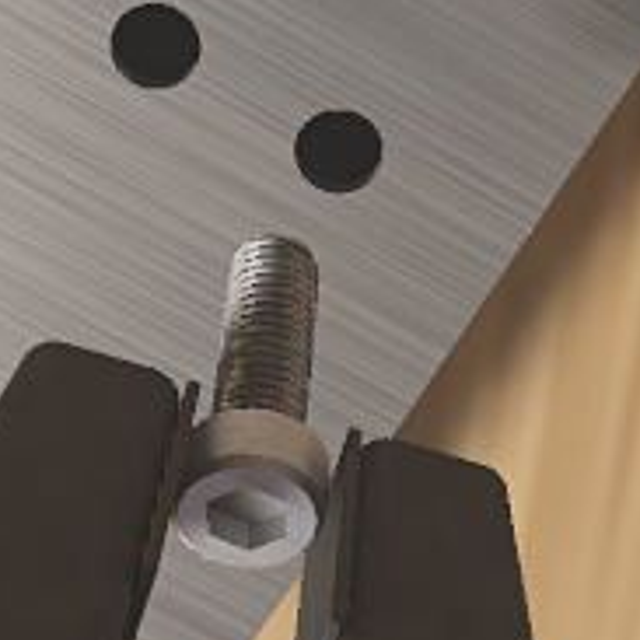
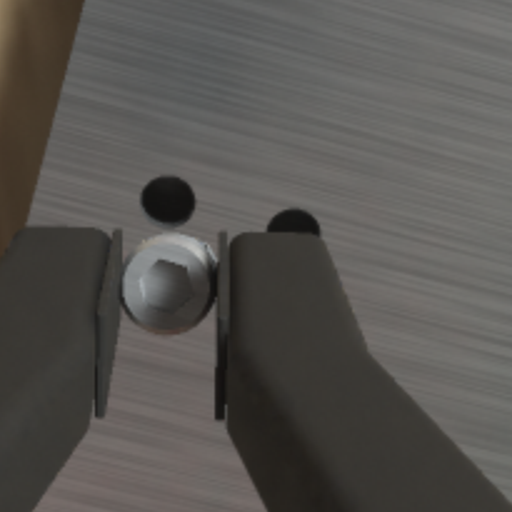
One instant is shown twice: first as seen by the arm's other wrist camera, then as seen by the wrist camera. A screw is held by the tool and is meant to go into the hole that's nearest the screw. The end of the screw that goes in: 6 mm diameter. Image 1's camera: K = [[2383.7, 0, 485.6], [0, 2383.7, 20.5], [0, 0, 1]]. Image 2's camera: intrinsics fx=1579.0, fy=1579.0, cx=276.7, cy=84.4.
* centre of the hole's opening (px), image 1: (339, 151)
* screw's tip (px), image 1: (276, 266)
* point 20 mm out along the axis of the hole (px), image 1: (324, 256)
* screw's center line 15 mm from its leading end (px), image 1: (258, 422)
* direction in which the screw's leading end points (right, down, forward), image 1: [0.00, -0.55, 0.84]
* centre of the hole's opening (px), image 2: (167, 202)
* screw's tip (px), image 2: (188, 263)
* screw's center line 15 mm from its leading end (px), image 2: (174, 277)
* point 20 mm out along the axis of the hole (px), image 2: (161, 259)
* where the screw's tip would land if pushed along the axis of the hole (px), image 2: (192, 198)
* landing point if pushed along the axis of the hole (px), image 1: (298, 147)
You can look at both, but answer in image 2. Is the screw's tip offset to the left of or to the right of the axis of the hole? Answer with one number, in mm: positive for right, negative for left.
3.0
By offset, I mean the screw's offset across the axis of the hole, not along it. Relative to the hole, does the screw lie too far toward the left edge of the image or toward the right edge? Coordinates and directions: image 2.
It lies too far toward the right edge.
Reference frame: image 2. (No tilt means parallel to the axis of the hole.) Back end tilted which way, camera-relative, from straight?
Toward the camera.
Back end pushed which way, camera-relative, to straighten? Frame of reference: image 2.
Away from the camera.
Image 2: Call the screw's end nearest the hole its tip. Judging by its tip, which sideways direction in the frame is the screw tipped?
Right
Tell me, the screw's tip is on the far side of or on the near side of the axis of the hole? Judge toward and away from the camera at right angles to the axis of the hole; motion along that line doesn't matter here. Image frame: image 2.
near side
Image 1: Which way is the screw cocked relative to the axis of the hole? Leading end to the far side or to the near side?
near side
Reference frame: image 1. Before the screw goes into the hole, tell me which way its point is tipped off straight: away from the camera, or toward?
Toward
